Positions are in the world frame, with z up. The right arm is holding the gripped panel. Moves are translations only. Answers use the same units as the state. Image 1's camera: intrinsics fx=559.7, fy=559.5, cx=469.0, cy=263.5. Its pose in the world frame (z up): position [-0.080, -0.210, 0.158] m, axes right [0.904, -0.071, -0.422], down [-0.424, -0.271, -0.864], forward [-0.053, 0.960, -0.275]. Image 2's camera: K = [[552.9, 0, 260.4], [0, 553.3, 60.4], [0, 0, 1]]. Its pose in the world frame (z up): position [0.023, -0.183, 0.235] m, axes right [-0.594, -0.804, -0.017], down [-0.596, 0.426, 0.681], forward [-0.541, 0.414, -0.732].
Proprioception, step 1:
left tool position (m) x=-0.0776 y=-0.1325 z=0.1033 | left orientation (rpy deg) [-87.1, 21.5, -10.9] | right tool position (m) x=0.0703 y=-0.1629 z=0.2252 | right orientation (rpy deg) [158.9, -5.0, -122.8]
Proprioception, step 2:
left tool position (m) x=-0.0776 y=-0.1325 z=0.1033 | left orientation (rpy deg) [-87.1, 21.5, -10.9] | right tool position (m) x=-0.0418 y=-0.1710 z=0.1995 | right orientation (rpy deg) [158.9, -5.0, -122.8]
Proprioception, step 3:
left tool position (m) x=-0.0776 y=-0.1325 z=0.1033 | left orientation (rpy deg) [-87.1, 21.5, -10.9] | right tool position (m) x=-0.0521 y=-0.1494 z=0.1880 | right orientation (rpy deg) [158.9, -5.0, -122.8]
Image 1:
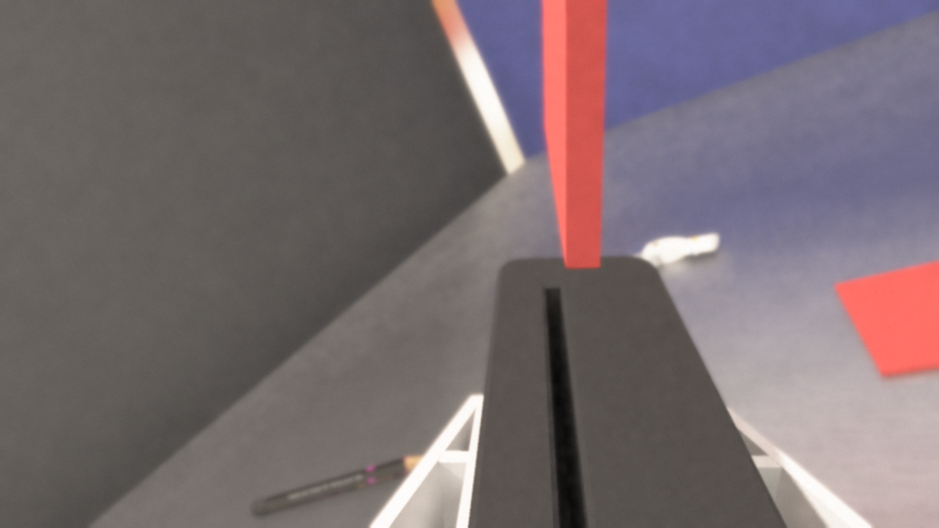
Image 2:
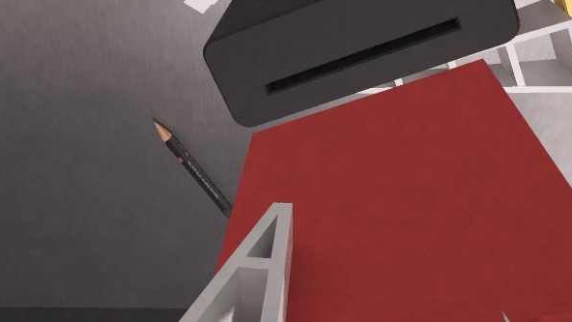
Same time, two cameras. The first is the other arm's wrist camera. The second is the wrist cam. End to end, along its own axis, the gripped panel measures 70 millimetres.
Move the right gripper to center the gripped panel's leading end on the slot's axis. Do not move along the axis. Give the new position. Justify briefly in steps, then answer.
Now at x=-0.0521 y=-0.1494 z=0.1880
Move by x=-0.0002 y=0.0000 z=0.0001
x: -0.0521 - 0.0002 = -0.0523
y: -0.1494 + 0.0000 = -0.1494
z: 0.1880 + 0.0001 = 0.1881
Answer: x=-0.0523 y=-0.1494 z=0.1881

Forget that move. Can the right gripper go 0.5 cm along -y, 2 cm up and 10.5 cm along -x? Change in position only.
x=-0.1050 y=-0.0050 z=0.0200
